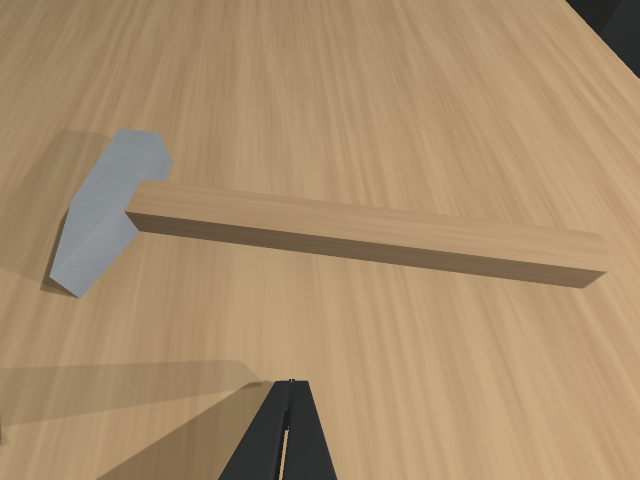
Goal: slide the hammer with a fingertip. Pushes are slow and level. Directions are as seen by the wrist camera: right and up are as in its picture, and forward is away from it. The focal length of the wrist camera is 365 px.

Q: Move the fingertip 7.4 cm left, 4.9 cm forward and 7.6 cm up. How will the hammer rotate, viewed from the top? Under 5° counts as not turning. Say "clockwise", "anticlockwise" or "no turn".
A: anticlockwise

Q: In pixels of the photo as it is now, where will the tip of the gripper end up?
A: (142, 184)

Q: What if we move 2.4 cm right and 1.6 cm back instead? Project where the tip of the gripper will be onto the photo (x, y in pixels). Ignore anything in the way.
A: (371, 410)
